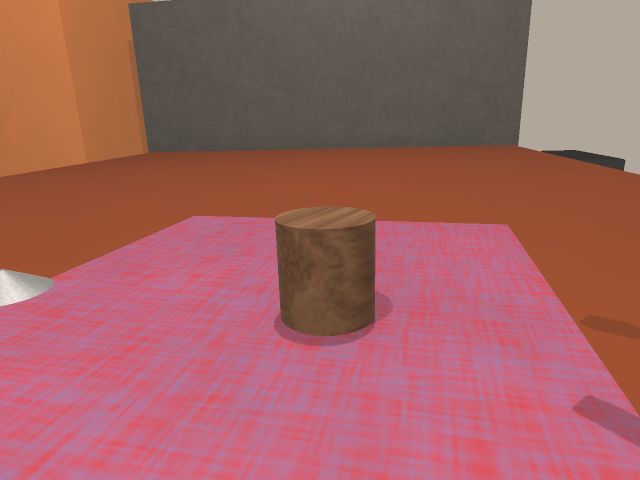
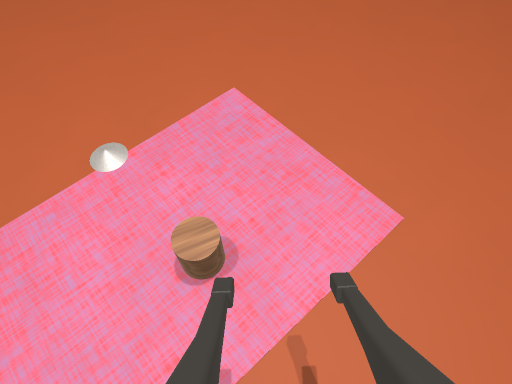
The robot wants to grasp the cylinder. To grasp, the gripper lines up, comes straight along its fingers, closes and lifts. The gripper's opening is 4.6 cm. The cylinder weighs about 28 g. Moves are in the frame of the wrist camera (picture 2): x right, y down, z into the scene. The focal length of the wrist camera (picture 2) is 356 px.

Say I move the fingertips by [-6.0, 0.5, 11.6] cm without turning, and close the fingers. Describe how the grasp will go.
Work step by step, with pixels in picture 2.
Open fingertips: [169, 253] and [226, 251]
Their height above the table: 2.6 cm
Way in: clear.
The fingers overlap it by 2.0 cm from their tips.
Width at the pads: 3.7 cm
Once gripped, the pads press on it about 10° from head-on.
Weight: about 28 g
Center of mass: [199, 248]
The pads can hold that.
Answer: It's held firmly, and lifts cleanly.

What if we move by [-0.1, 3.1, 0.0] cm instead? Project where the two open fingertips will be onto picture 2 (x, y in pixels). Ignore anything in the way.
[232, 349] and [327, 345]

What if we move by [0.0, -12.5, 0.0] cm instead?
[234, 23] and [329, 19]
